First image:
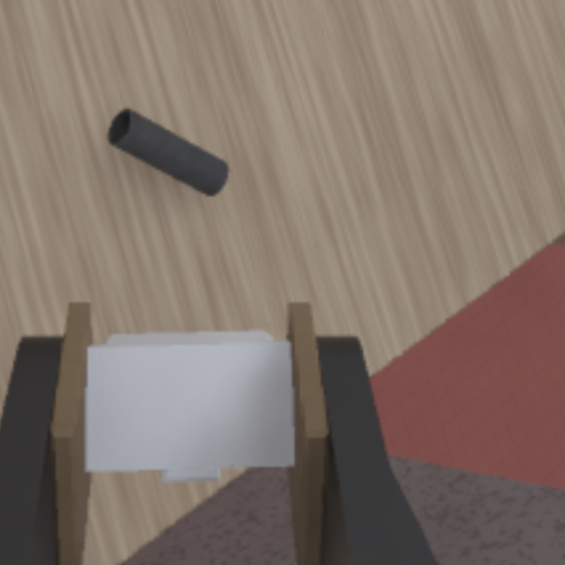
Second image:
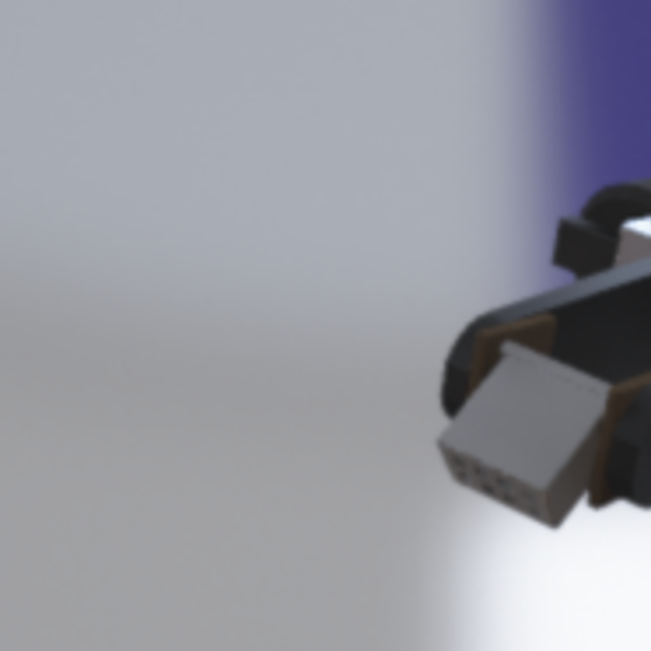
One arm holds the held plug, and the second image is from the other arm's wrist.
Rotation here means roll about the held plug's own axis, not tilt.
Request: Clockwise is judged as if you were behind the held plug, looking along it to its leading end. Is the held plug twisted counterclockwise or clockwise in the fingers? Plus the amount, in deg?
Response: Counterclockwise, 1 degree
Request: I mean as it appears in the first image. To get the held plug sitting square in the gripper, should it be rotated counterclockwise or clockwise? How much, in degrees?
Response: Clockwise, 1 degree
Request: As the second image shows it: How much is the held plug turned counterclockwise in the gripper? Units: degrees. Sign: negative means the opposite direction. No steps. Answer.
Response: -1
